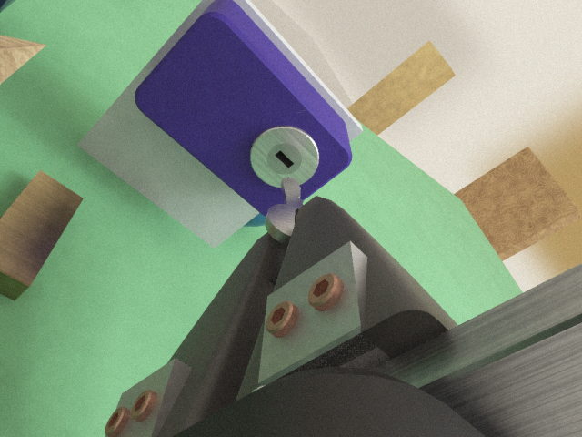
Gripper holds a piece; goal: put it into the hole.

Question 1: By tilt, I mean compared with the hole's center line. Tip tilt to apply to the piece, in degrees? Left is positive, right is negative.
-6°
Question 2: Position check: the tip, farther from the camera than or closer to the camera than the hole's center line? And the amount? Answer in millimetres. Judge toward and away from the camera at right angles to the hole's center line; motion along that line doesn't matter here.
Farther, 2 mm
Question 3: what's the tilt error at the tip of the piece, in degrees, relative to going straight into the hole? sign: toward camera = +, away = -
-7°
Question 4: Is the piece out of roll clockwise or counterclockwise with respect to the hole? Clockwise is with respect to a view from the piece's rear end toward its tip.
Counterclockwise
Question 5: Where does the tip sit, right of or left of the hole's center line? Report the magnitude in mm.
Right, 2 mm
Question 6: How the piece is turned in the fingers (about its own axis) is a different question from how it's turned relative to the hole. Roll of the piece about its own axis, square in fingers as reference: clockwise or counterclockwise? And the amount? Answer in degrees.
Counterclockwise, 30°
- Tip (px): (289,180)
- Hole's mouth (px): (284,159)
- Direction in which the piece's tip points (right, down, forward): [-0.10, -0.49, 0.87]
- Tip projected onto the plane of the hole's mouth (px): (290,165)
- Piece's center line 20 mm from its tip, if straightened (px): (288,213)
